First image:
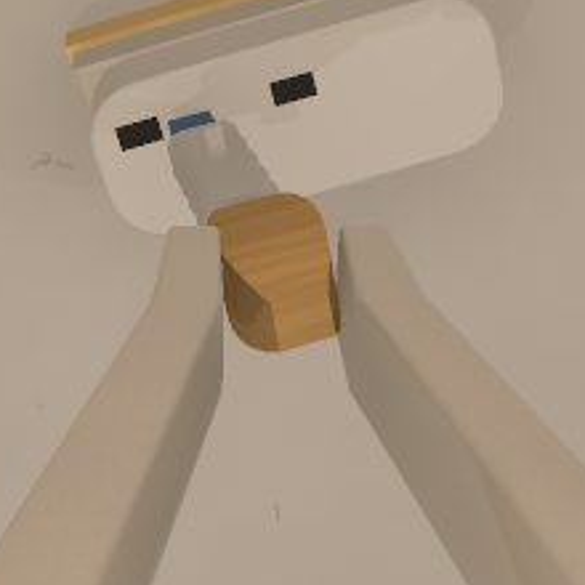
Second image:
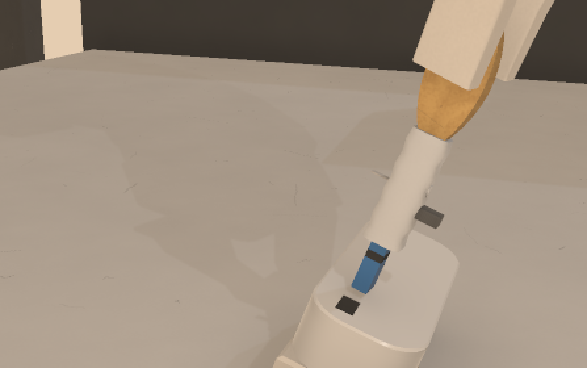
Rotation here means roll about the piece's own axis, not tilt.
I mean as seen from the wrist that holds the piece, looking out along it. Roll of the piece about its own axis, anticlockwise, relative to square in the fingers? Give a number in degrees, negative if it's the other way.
12
